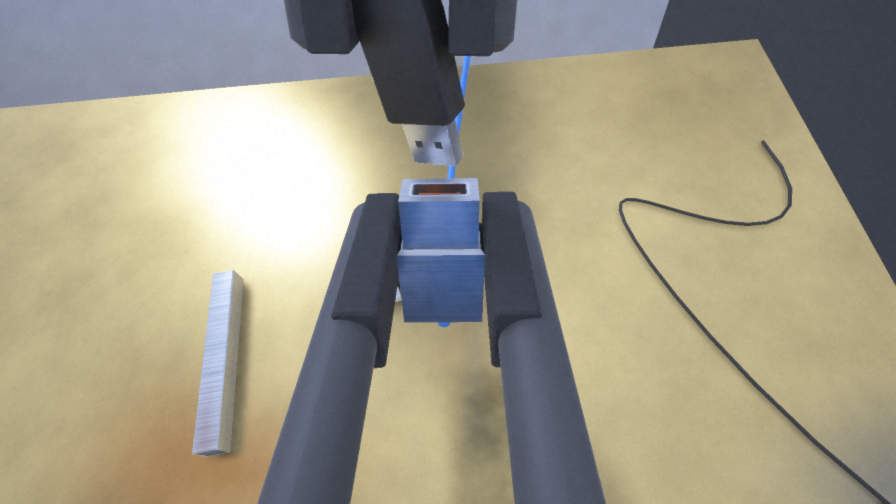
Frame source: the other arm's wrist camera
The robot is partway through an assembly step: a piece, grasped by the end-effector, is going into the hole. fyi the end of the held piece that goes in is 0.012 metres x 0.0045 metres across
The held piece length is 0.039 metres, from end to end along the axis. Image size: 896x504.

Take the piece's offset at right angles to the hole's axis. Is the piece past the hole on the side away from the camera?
Yes
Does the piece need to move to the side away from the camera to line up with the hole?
No
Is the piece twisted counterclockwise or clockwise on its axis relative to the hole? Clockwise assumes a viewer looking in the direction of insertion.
clockwise
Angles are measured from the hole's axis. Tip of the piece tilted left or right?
Right
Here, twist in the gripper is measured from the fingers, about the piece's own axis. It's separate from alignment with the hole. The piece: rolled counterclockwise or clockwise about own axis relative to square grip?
clockwise
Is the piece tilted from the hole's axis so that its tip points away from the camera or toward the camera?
away
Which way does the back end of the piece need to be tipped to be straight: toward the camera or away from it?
The back end needs to be tipped away from the camera.
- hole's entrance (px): (439, 189)
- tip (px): (438, 159)
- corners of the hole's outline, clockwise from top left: (413, 184), (466, 183), (467, 194), (411, 195)
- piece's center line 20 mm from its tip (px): (416, 81)
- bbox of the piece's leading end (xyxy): [414, 153, 464, 166]
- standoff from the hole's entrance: 2.5 mm
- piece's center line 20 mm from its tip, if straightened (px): (435, 75)
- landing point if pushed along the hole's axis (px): (439, 168)
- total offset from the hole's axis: 10.3 mm
